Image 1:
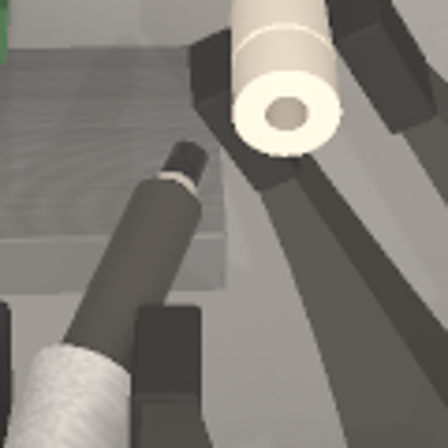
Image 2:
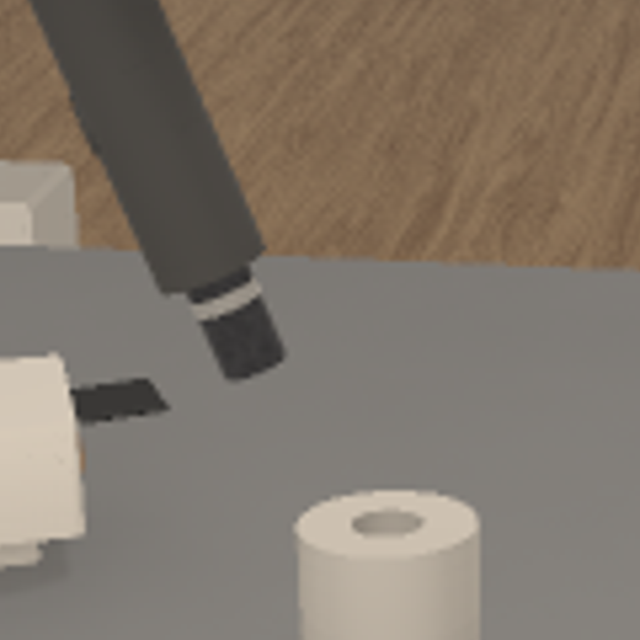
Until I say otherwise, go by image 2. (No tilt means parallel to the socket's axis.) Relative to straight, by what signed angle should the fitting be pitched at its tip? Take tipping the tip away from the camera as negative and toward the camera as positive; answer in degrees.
-3.4°
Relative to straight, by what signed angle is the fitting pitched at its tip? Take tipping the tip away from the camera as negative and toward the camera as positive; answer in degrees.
+3.4°
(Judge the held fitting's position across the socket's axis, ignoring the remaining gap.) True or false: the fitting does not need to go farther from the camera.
True
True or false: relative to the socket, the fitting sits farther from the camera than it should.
True
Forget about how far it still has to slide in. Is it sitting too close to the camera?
No
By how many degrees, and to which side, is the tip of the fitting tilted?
20.2° to the right
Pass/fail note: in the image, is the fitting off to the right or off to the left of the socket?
Off to the left
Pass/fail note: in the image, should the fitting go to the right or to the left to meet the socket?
To the right
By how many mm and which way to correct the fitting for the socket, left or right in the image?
9.6 mm right
